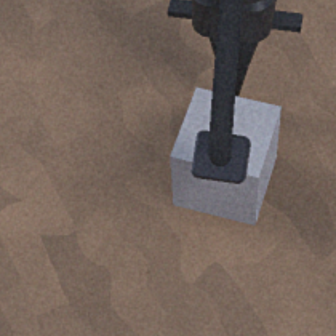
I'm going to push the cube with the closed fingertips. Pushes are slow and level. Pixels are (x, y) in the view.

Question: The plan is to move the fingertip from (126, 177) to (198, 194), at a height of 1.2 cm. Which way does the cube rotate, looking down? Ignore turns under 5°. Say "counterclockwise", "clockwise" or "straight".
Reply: counterclockwise
